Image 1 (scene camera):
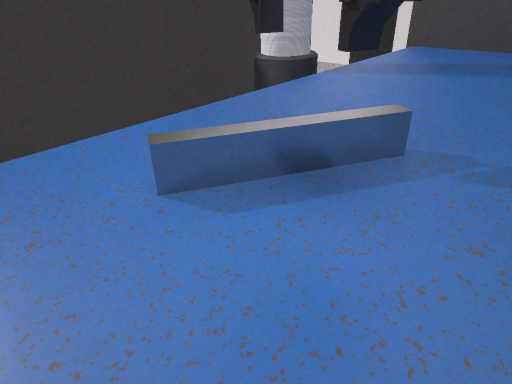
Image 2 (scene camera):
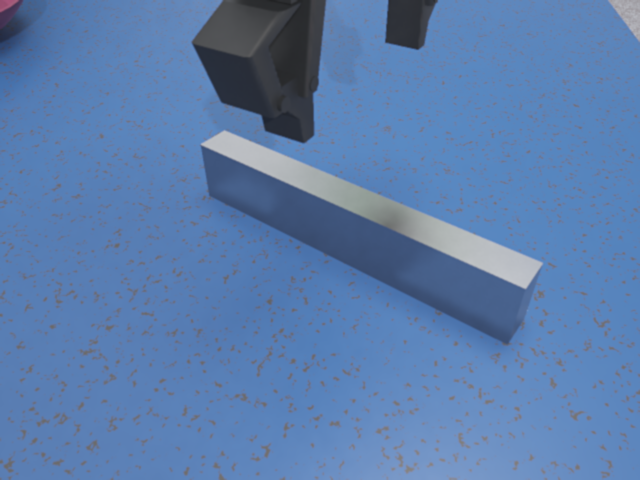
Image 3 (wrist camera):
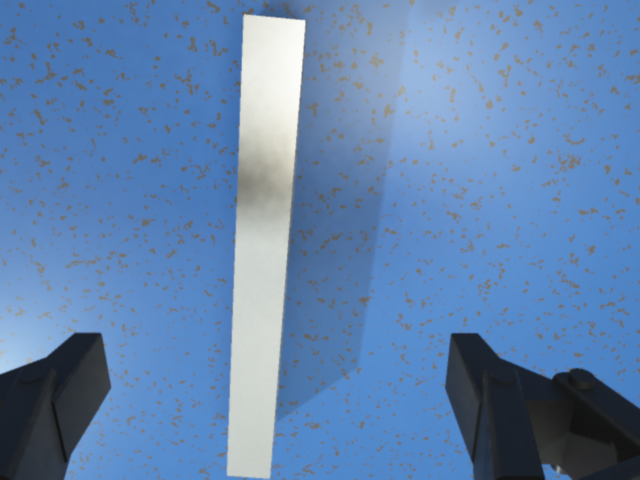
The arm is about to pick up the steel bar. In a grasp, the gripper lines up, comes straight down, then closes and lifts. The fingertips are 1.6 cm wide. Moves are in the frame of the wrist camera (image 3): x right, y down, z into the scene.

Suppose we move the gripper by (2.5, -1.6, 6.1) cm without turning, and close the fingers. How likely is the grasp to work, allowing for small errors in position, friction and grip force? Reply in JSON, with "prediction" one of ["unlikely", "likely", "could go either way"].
{"prediction": "unlikely"}
